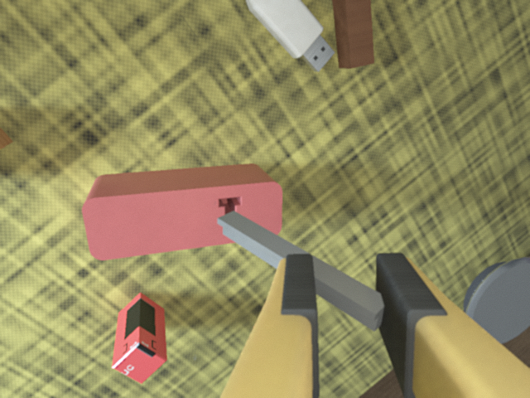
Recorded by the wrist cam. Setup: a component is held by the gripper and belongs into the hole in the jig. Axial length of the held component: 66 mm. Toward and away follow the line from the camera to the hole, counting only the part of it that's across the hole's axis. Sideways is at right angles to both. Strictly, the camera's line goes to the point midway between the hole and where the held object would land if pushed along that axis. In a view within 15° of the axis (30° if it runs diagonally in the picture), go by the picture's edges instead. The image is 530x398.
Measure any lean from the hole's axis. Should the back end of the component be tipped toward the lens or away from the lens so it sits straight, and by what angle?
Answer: Toward the lens, 20°
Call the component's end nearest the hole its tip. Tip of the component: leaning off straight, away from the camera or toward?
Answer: Toward
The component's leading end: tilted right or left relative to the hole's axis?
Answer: left
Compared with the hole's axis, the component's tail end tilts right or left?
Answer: right
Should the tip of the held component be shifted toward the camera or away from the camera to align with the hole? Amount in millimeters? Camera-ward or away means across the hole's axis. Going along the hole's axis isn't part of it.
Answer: 2.1 mm away
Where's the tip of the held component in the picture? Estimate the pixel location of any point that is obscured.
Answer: (226, 223)
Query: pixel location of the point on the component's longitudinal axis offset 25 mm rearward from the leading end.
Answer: (273, 252)
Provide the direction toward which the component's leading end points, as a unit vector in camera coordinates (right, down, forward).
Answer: [-0.71, -0.36, 0.60]
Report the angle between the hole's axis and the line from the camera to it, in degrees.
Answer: 24
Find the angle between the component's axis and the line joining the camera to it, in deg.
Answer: 50
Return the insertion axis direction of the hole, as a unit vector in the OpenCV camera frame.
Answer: [-0.28, -0.33, 0.90]
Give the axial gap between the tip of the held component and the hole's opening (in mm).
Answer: 15.2
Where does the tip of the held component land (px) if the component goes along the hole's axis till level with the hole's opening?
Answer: (219, 209)
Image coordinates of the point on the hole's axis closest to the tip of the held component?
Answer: (238, 222)
